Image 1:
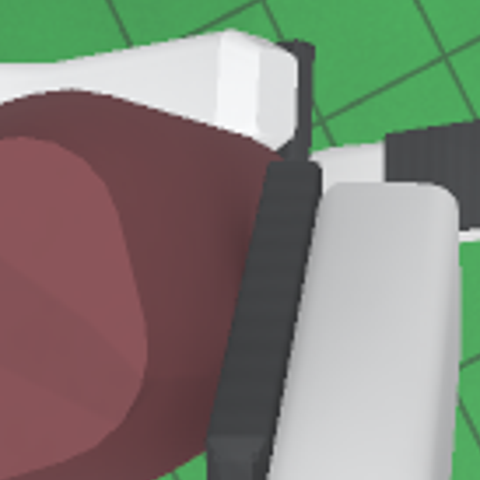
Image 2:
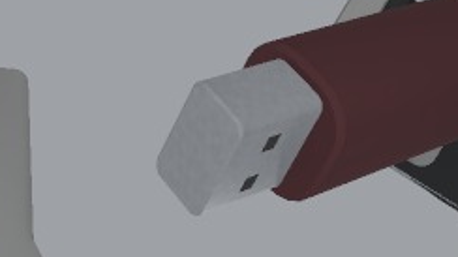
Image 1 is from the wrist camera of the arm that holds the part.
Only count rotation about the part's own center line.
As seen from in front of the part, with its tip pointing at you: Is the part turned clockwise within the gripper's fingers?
yes
